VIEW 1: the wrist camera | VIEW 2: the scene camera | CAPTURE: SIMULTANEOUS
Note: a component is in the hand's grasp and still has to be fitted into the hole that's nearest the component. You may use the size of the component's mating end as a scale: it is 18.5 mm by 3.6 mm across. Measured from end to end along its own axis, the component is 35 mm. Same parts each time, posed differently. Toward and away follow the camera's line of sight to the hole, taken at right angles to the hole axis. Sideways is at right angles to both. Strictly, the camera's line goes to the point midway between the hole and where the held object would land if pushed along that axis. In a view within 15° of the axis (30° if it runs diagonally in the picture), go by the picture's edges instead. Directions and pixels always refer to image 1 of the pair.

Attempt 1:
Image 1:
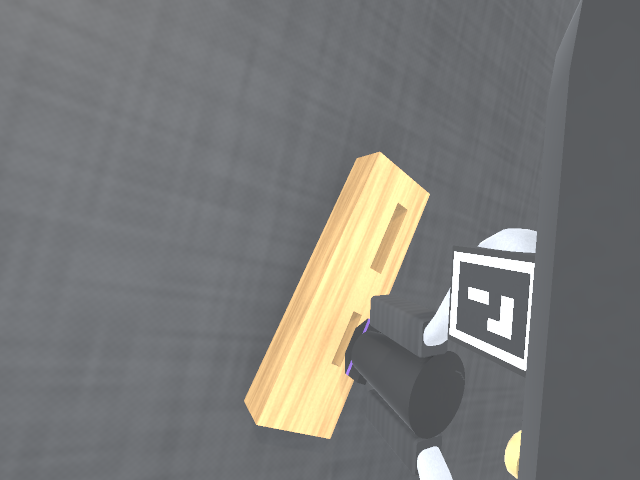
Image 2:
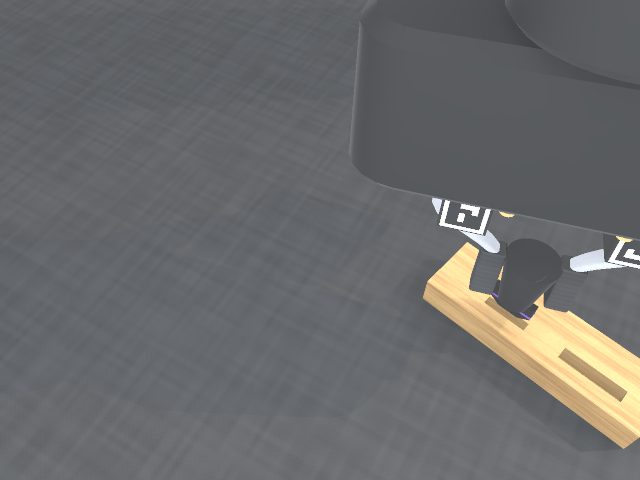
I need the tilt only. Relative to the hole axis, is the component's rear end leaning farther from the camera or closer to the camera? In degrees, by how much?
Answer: 0 degrees
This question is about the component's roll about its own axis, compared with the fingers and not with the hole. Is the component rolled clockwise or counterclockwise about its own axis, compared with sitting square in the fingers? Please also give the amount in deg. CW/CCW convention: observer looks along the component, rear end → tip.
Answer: 27 degrees clockwise
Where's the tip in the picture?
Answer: [351, 341]
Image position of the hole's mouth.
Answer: [346, 338]
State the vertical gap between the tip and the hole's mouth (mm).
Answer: 3

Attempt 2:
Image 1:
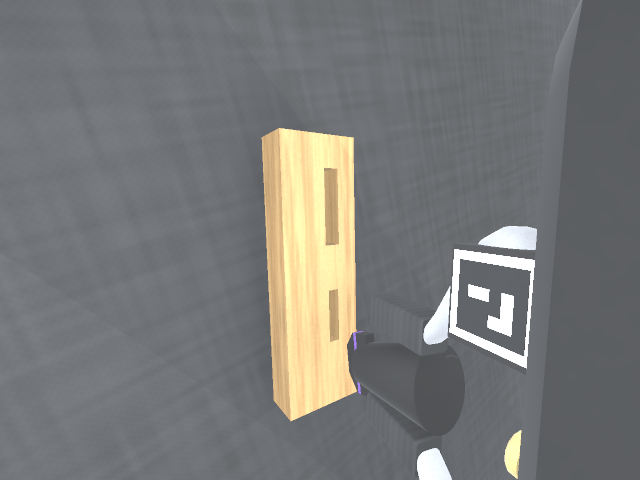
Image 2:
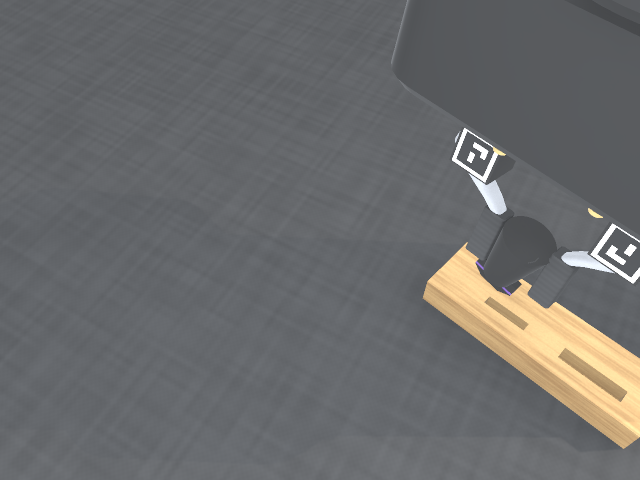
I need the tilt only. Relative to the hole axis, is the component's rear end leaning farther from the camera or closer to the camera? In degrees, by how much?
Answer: 6 degrees closer
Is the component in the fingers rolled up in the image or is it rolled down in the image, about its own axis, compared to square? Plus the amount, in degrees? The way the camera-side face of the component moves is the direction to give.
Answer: 0 degrees
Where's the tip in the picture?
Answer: [350, 357]
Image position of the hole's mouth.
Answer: [334, 315]
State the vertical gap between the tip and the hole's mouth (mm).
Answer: 10

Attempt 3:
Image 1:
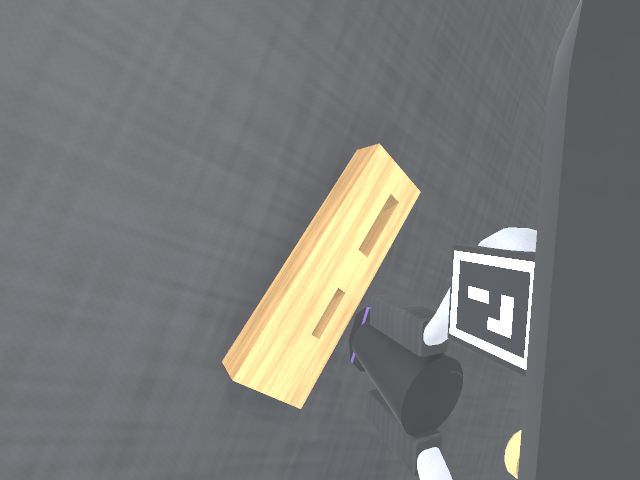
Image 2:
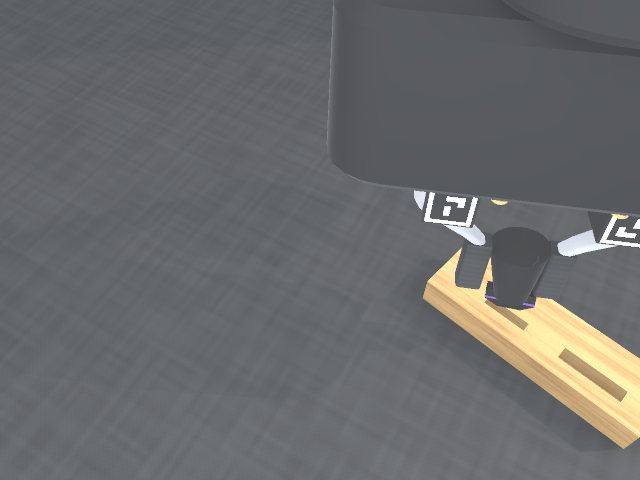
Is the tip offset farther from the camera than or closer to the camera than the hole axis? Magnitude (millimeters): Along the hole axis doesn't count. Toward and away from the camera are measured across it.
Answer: 4 mm farther
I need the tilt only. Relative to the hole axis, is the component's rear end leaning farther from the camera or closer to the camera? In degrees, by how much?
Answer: 0 degrees
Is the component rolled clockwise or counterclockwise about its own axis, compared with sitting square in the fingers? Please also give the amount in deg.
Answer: 11 degrees clockwise
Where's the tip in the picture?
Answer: [354, 326]
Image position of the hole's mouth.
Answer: [328, 313]
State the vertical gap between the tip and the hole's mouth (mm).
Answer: 11

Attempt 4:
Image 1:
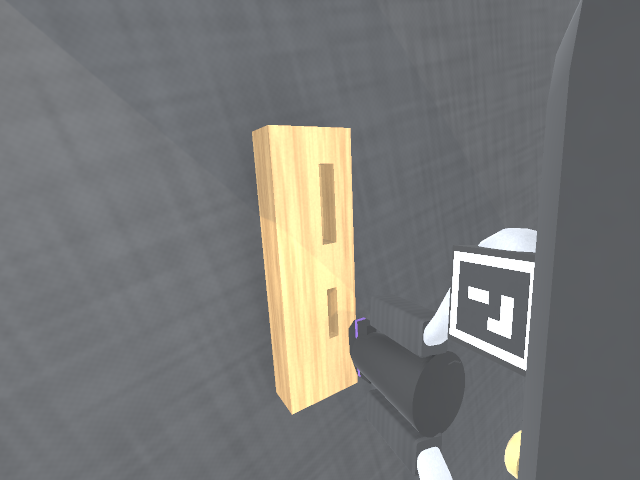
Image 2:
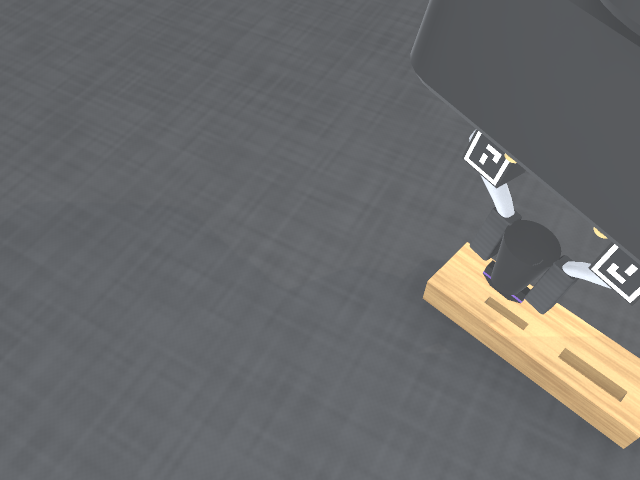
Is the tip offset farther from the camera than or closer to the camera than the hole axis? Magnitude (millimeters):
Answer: 4 mm farther
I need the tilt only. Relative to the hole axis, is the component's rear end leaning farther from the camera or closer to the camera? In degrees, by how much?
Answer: 3 degrees closer
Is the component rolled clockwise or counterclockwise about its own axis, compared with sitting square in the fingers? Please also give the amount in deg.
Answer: 6 degrees counterclockwise
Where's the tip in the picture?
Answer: [351, 340]
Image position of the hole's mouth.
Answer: [332, 313]
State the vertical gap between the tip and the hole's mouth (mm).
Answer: 10

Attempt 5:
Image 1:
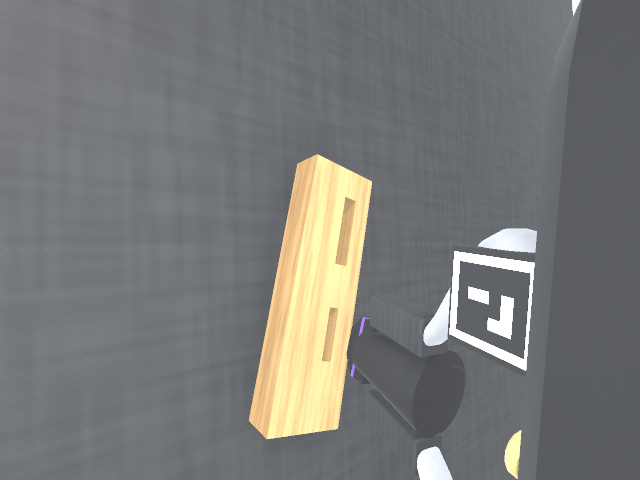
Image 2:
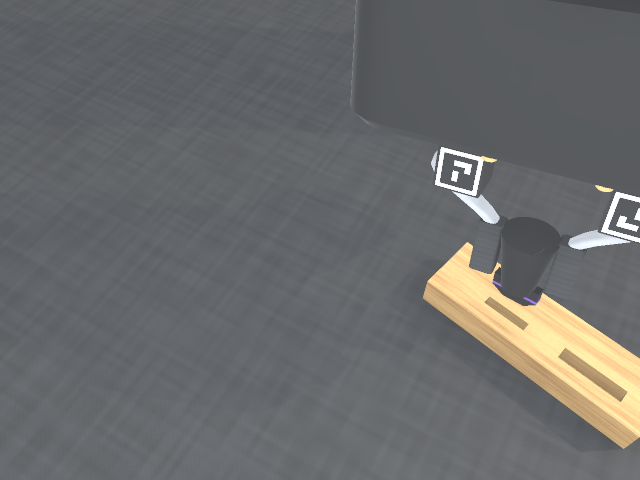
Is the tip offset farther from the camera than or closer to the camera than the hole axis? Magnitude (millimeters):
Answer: 0 mm
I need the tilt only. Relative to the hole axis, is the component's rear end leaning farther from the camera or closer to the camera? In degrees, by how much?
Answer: 2 degrees closer
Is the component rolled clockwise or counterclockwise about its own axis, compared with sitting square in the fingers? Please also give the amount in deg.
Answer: 13 degrees clockwise
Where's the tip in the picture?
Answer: [351, 340]
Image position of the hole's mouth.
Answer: [330, 334]
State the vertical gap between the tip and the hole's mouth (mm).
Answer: 11
